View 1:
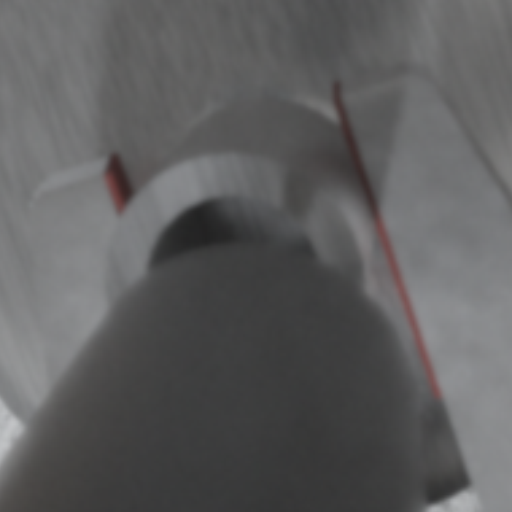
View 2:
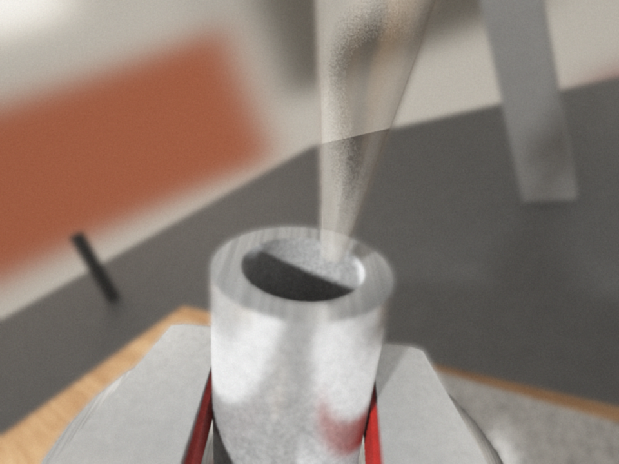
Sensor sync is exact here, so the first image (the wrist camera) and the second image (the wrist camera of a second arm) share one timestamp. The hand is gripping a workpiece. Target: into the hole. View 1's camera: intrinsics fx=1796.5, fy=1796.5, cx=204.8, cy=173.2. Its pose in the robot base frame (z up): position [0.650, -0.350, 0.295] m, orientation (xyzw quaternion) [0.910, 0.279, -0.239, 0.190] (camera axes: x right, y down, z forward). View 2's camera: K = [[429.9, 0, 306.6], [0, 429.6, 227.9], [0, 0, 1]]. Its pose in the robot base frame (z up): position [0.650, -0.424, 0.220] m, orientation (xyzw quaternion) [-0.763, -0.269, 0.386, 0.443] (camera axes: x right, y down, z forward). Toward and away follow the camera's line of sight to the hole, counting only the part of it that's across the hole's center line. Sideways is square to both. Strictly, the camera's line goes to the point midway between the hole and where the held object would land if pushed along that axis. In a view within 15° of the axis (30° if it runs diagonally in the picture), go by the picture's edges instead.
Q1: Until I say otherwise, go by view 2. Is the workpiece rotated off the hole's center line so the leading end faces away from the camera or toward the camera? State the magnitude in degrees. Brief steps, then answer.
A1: If it were straight, the workpiece would be seen about 61° from end-on
It's seen about 63° from end-on
Its back end leans 63 - 61 = 2° away from the camera, so its leading end points toward the camera
Final answer: 2° toward
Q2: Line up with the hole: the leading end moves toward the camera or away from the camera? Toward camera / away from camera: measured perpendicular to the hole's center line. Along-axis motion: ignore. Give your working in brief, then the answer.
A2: View 2: leading end at (332, 256), hole at (303, 265)
View 1: leading end at (276, 304), hole at (233, 282)
Let g be the gap along the axis, d the offset away from view 2's camera, and s the offset to the right in view 2
s ≈ 2.5 mm
In view 2 it looks 1.0 mm out along the axis: 0.86 g + 0.51 d - 0.02 s = 1.0
In view 1 it looks 0.2 mm out along the axis: 0.26 g - 0.74 d - 0.62 s = 0.2
Solving: g = 2.2 mm, d = -1.6 mm
Final answer: Away
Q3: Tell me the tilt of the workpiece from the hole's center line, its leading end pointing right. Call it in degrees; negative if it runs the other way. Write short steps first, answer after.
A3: Leading end at (332, 256)
10 mm back along its center line: (352, 138)
If it were straight, that would be at (347, 139)
The difference has a component of 5.0 px right
At about 13.49 px/mm, that's 5.0 / 13.49 = 0.4 mm
Its back end leans asin(0.4 / 10) = 2° that way, so its leading end points left
Final answer: -2
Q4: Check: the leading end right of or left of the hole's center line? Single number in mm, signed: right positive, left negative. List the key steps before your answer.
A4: Leading end at (332, 256), hole at (303, 265)
Gap along the axis ≈ 2.1 mm
Pushed straight in, it lands at (330, 278)
Its miss has a component of 28.2 px right
Scale that way ≈ 11.39 px/mm
Offset = 28.2 / 11.39 = 2.5 mm
Final answer: 2.5
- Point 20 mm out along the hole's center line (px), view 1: (192, 376)
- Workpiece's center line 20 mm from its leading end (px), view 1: (252, 388)
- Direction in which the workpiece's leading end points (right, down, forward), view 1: [0.10, -0.14, 0.99]
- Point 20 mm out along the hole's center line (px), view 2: (325, 18)
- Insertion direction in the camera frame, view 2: [-0.08, 0.90, 0.43]
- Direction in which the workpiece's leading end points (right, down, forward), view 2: [-0.12, 0.91, 0.40]
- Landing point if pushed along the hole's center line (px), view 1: (279, 296)
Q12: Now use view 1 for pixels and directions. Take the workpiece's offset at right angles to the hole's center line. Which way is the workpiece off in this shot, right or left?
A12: It's off to the right.
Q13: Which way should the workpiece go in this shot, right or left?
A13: It should go left.
